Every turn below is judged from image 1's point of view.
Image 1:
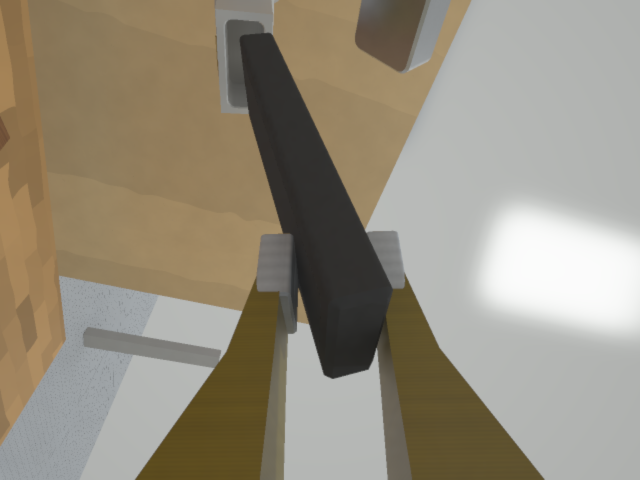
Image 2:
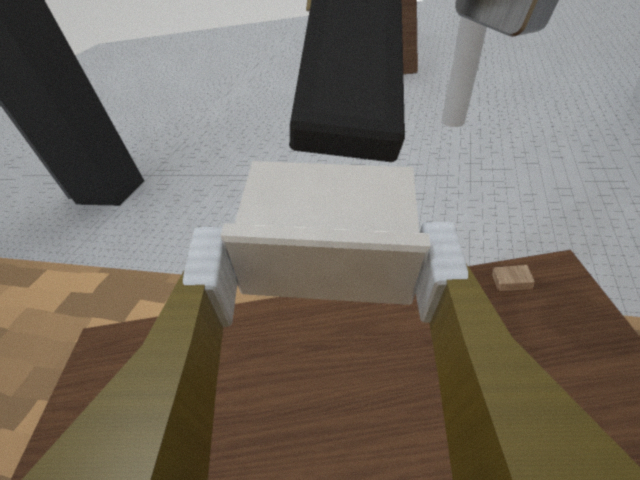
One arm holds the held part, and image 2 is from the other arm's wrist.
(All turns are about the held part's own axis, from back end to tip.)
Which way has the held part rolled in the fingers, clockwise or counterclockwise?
Clockwise
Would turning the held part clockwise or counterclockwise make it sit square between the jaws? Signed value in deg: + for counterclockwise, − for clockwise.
+3
